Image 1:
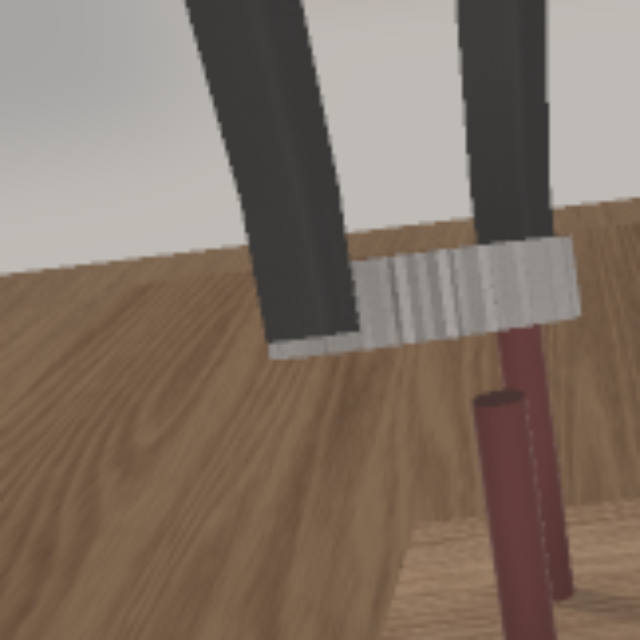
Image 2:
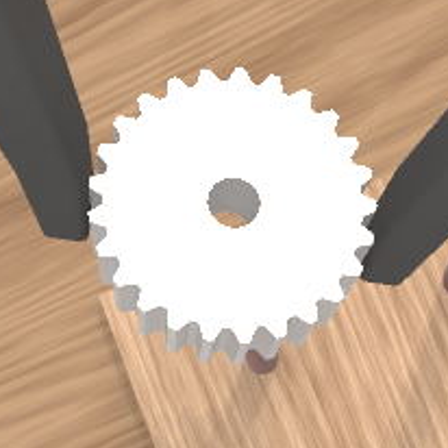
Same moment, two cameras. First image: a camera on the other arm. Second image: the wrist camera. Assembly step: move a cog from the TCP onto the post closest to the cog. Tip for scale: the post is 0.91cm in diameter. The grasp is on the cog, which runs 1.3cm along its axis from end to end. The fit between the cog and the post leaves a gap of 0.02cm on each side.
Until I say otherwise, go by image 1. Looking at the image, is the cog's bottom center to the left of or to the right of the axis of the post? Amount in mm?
left, 10.1 mm
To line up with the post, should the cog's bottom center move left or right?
right
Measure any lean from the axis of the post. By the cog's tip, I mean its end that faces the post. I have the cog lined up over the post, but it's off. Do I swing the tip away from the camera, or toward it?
Away from the camera.
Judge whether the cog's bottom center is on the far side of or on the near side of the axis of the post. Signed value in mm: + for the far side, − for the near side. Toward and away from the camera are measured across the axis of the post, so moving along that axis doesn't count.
+2.6
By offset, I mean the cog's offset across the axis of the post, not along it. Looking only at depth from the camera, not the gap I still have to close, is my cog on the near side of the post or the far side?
It's on the far side.
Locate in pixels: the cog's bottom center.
(427, 337)
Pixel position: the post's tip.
(498, 398)
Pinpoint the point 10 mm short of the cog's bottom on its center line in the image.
(420, 277)
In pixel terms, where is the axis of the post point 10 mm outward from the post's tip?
(490, 340)
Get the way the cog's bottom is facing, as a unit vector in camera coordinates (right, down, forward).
[0.13, 0.99, -0.02]
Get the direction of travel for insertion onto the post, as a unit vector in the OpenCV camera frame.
[0.10, 0.97, 0.20]
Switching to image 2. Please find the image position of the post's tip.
(244, 302)
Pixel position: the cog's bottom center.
(226, 235)
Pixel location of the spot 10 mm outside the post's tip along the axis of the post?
(239, 289)
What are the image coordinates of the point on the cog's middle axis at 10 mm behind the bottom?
(231, 211)
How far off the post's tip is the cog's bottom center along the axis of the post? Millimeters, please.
11.4 mm
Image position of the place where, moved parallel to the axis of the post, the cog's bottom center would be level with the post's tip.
(232, 253)
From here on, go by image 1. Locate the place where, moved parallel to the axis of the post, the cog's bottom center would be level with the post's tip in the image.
(437, 402)
